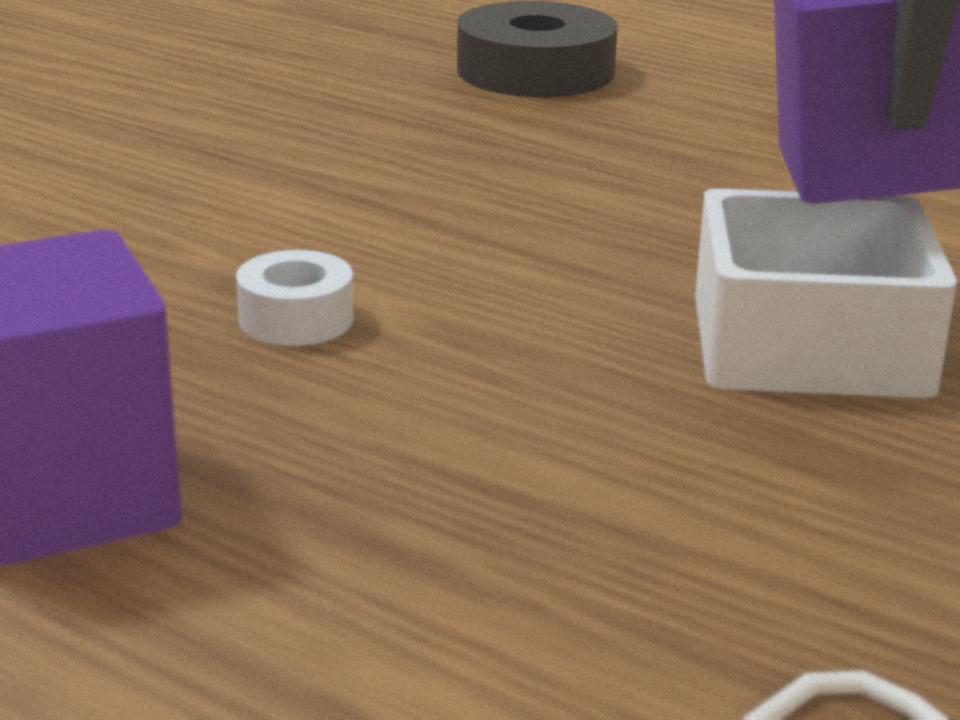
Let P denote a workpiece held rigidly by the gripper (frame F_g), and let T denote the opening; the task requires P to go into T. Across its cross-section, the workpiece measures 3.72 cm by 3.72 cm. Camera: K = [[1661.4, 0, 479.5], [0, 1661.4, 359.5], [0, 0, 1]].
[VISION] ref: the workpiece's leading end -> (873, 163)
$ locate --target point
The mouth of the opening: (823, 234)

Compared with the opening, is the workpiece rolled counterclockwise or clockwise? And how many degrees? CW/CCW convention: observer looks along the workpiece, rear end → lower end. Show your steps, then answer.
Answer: Across its lower end, its midline runs from (789, 172) to (958, 154)
Matched to the opening, that would run from (788, 170) to (959, 156)
So it's rolled about 3° counterclockwise
Final answer: counterclockwise, 3°
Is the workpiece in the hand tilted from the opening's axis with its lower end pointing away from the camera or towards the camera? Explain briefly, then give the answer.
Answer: Lower end at (873, 163)
30 mm back along its center line: (872, 33)
If it were straight, that would be at (891, 31)
The difference has a component of 1.7 px towards the camera
At about 1.31 px/mm, that's 1.7 / 1.31 = 1.3 mm
Its rear end leans asin(1.3 / 30) = 2° that way, so its lower end points away from the camera
Final answer: away
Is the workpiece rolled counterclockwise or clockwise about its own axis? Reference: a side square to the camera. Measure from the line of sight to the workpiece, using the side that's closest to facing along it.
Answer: counterclockwise
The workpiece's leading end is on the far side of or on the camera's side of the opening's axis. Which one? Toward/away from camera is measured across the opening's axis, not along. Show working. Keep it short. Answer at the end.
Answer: Lower end at (873, 163), opening at (823, 234)
Gap along the axis ≈ 7.3 mm
Pushed straight in, it lands at (869, 194)
Its miss has a component of 45.4 px away from the camera
Scale that way ≈ 1.72 px/mm
Offset = 45.4 / 1.72 = 26.4 mm
Final answer: far side
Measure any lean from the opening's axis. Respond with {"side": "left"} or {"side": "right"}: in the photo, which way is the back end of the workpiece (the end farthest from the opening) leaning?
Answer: {"side": "left"}
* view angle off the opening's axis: 67°
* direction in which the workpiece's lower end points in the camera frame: [0.12, 0.87, 0.47]
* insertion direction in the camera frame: [-0.02, 0.88, 0.47]
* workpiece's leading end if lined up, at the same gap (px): (827, 202)
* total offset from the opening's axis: 27.7 mm
